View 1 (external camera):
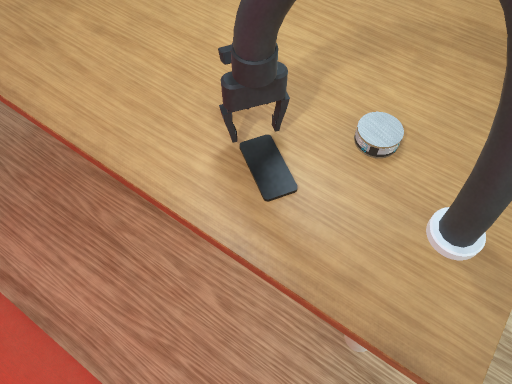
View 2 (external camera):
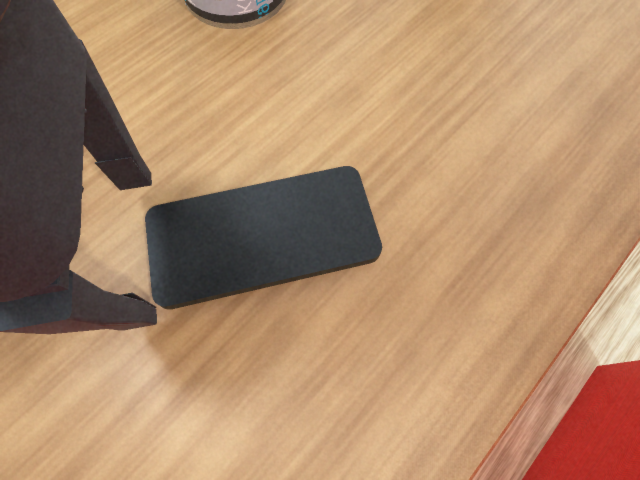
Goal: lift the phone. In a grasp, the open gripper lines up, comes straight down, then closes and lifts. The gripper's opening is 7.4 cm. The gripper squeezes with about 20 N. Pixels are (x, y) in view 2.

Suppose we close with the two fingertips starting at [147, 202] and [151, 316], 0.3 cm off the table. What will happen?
It's held firmly, and lifts cleanly.
